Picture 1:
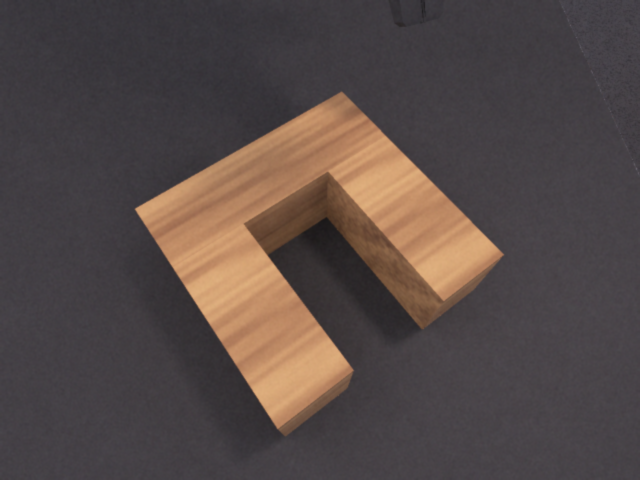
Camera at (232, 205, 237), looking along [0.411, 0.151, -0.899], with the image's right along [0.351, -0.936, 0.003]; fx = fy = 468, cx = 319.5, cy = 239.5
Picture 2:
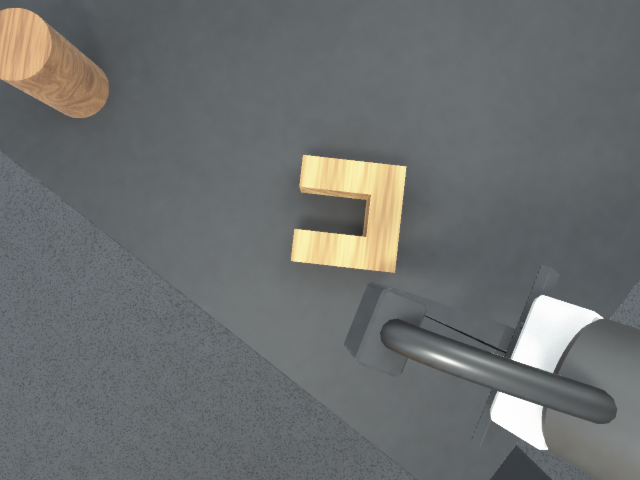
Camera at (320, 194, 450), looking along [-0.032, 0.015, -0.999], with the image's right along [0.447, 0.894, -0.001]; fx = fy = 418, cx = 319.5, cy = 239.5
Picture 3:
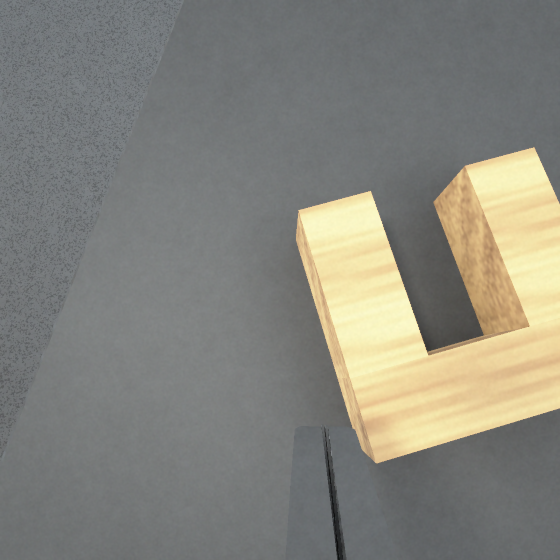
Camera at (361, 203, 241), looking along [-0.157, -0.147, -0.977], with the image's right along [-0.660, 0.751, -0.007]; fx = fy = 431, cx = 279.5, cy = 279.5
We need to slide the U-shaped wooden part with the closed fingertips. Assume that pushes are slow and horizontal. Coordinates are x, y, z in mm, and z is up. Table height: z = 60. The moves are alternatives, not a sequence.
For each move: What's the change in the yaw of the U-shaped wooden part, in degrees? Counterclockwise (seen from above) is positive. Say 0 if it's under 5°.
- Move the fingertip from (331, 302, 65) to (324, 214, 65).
-37
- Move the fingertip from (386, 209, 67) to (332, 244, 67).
15
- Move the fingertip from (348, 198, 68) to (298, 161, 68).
-11
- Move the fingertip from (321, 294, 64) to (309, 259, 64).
0
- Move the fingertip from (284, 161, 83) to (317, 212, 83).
27
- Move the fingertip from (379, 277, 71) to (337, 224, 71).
-23
